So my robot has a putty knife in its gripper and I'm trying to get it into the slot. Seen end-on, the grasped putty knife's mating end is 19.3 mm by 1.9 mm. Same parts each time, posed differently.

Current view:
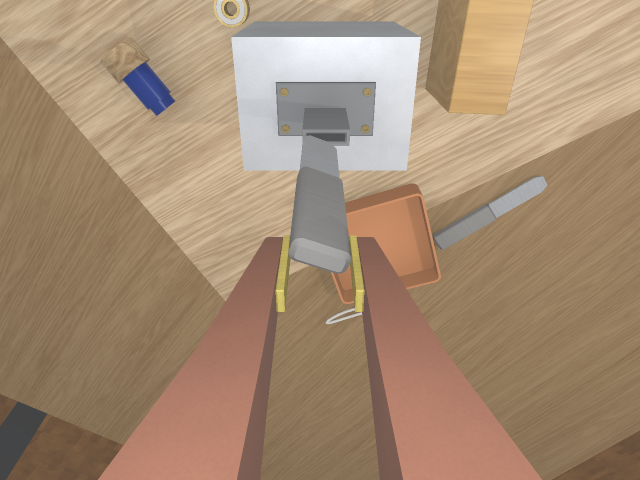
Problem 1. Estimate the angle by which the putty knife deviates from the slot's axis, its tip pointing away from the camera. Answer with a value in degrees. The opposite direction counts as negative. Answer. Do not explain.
0
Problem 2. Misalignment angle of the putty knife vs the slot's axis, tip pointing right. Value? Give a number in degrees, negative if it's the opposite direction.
0
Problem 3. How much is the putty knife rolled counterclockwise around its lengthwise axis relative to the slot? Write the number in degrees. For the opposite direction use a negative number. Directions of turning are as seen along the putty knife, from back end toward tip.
-21
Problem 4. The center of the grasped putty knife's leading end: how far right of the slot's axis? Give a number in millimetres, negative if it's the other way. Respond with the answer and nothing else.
-3.6

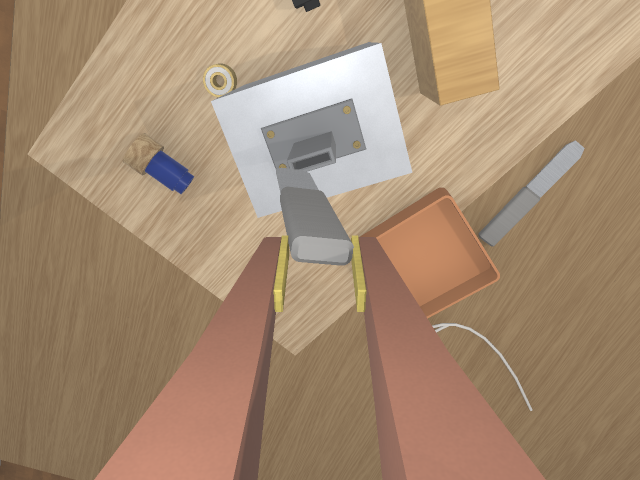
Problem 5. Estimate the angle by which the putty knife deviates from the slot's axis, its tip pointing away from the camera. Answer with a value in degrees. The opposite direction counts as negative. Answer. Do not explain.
5
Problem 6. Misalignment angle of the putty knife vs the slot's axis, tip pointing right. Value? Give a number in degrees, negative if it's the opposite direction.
-9
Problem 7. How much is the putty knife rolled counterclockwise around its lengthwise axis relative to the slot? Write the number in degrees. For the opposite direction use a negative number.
-27
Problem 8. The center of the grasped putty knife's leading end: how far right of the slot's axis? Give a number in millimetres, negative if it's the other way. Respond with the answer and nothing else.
-9.8
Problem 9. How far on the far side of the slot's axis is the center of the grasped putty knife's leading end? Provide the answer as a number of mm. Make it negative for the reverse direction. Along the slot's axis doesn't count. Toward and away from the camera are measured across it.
6.9

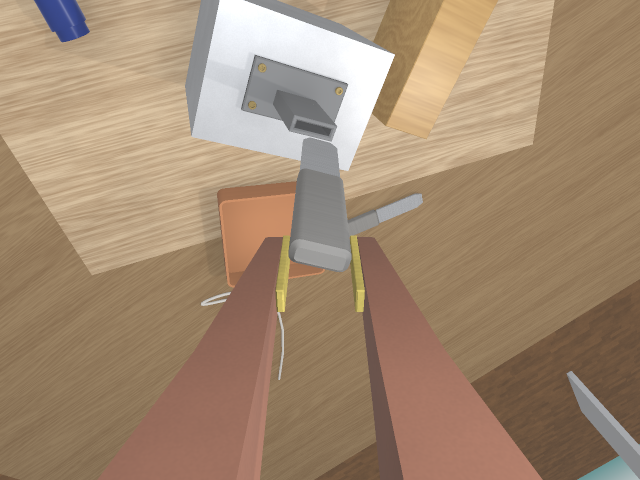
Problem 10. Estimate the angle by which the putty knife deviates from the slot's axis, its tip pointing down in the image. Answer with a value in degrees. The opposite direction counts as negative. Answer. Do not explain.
5
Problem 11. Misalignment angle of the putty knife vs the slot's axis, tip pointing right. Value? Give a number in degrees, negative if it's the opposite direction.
16
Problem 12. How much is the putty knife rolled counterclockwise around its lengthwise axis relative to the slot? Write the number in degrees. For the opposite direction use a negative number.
4
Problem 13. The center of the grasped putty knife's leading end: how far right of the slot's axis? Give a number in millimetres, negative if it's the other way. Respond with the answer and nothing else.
1.3
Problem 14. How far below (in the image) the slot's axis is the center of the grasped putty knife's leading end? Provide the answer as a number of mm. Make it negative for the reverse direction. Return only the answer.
4.0

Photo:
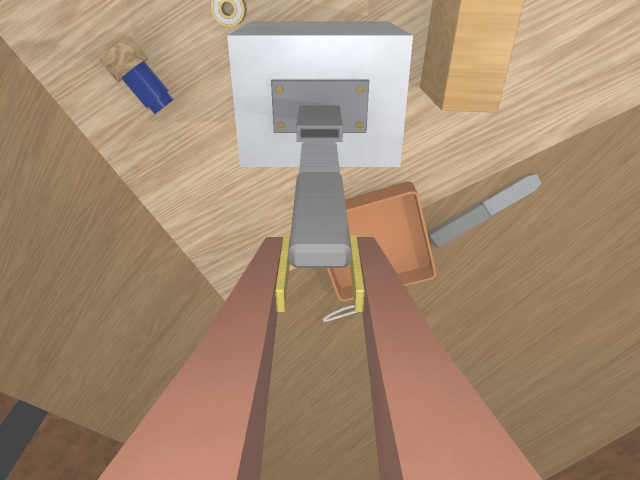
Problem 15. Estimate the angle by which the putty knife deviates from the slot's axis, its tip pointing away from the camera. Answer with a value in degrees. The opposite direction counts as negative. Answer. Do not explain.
0
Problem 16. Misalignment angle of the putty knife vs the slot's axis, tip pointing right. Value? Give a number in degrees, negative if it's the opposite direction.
0
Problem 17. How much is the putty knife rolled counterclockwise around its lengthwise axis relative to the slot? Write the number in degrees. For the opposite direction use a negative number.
0
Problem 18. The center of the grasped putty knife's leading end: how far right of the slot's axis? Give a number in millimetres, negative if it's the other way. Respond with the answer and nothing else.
-0.2
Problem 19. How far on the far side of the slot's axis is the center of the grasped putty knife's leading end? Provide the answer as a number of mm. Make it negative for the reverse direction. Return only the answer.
1.1

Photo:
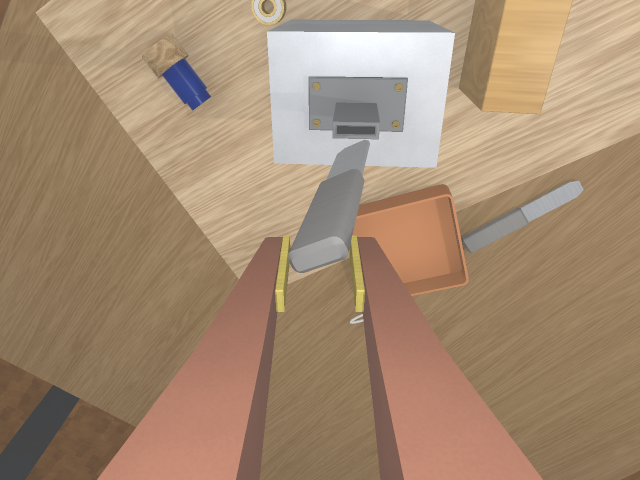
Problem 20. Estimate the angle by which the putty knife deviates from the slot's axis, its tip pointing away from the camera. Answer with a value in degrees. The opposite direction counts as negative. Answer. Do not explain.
1
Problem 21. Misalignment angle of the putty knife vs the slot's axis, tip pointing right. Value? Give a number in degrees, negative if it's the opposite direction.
5
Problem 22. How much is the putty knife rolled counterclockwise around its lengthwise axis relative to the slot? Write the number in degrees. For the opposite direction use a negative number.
27
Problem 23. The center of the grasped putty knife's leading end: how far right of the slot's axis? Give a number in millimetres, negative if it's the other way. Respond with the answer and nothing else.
-0.4
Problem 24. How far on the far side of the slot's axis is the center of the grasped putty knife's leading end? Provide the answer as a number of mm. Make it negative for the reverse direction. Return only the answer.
5.4

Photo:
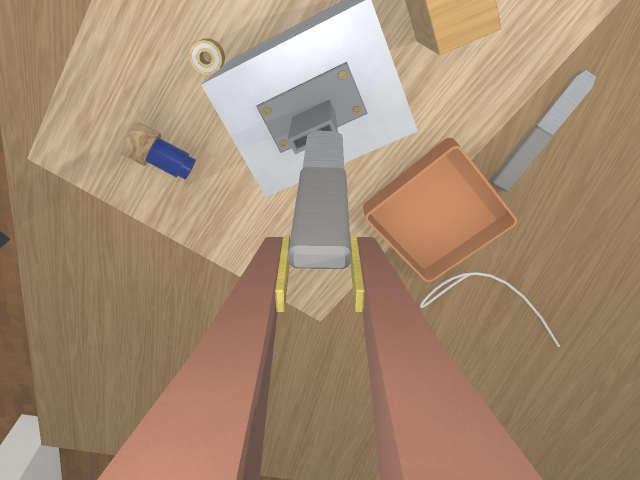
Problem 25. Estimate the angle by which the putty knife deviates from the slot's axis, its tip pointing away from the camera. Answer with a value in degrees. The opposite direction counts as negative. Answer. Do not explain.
-3
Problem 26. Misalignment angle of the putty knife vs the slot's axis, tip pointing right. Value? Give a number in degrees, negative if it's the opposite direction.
1
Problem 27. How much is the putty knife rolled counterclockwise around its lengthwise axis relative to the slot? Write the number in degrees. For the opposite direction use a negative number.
-25
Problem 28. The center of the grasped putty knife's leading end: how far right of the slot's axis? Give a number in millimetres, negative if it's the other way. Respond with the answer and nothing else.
7.0
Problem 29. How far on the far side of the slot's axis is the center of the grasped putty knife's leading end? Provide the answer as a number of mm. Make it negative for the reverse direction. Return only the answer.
-3.5

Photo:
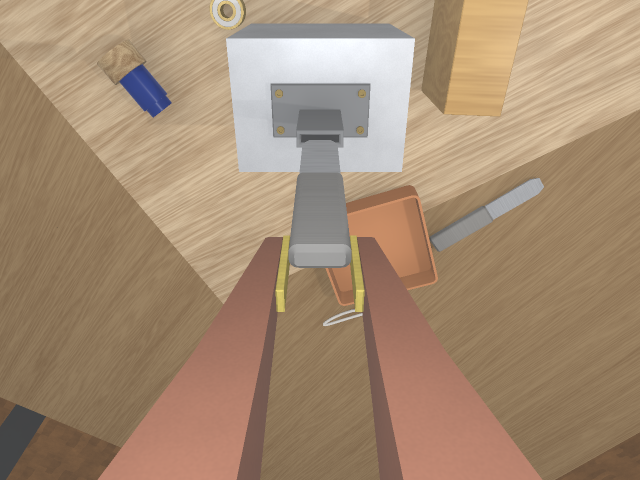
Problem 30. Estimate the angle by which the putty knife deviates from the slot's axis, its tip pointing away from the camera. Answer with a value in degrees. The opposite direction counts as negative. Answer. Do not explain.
0
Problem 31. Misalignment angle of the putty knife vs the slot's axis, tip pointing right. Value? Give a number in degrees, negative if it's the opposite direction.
0
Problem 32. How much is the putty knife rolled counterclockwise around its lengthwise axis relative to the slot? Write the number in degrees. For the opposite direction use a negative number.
0
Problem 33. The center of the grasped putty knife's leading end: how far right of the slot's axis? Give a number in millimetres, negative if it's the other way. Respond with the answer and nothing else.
0.0
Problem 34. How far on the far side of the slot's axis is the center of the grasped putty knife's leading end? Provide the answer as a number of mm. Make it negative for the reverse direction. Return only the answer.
0.0
